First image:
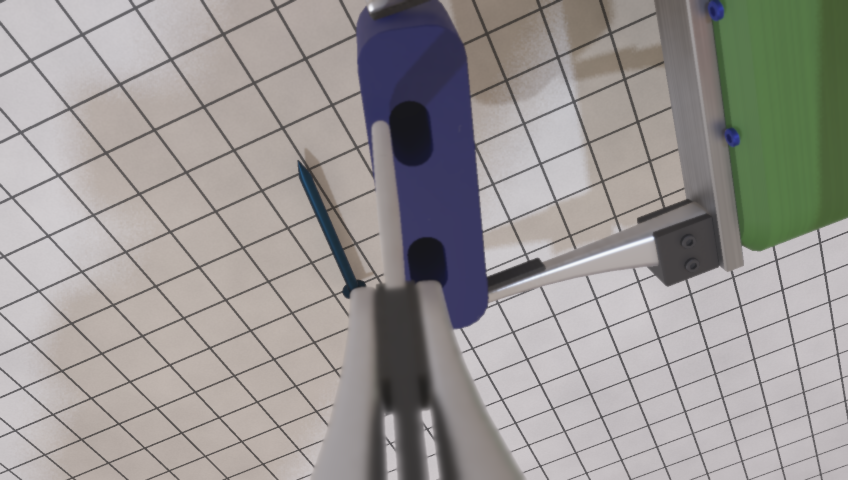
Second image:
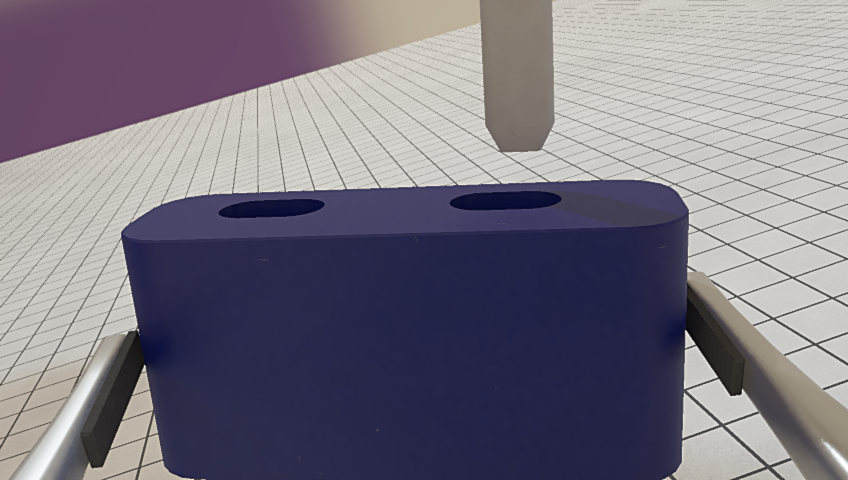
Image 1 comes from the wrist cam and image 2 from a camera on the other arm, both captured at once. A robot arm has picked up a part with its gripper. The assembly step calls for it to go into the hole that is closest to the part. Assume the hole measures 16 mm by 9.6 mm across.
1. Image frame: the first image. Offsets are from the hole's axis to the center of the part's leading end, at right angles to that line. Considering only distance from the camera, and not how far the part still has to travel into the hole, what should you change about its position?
Move it farther from the camera
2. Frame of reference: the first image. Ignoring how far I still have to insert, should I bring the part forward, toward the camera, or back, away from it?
I should bring it back.
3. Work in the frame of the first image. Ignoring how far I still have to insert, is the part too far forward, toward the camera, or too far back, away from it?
It's too far forward.
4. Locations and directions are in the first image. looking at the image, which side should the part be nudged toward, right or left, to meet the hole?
right
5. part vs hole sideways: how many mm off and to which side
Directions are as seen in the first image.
6.8 mm, left
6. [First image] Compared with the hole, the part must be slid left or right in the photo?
Right
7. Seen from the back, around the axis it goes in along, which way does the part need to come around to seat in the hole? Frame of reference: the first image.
Counterclockwise
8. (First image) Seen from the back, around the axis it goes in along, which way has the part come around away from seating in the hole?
Clockwise
